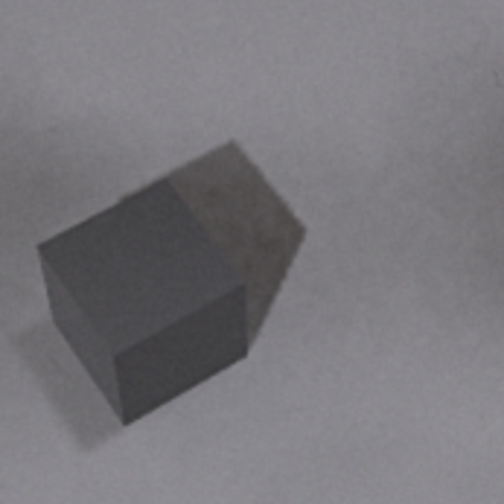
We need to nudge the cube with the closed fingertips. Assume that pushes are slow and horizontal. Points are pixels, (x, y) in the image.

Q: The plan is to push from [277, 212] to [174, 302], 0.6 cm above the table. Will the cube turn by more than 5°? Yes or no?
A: No
